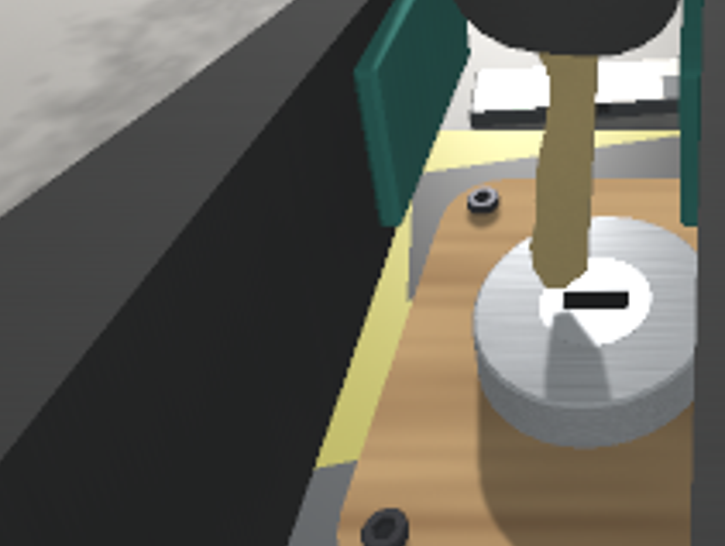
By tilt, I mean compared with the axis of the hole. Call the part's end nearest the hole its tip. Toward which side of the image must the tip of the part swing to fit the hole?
Right
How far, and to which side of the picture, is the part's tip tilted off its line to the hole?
5.4° to the left
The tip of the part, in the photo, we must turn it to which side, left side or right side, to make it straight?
right
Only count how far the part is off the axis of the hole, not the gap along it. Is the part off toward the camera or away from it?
away
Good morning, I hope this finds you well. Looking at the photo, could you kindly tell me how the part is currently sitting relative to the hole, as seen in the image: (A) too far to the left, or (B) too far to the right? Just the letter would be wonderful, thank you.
A
